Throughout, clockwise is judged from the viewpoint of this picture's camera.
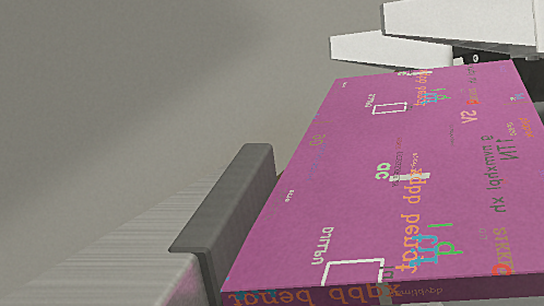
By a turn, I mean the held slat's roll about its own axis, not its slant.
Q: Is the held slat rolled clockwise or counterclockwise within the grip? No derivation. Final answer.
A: Counterclockwise
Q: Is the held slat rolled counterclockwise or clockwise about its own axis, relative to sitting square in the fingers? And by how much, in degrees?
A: Counterclockwise, 8°
